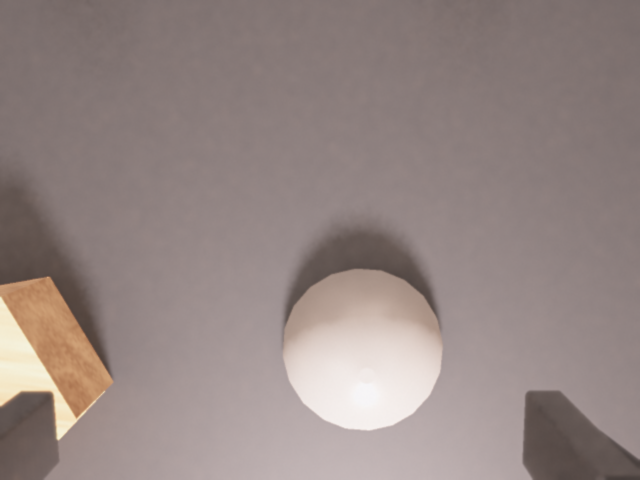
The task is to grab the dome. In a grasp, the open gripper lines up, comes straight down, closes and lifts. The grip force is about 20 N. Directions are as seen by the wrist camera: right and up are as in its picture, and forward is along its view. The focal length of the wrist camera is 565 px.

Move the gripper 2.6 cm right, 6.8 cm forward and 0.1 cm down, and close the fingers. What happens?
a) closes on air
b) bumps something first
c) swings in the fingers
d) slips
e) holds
d

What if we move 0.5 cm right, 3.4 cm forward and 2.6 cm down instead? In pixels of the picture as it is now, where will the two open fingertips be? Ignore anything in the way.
(130, 478) and (498, 479)

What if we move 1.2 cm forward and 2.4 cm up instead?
(80, 315) and (504, 314)
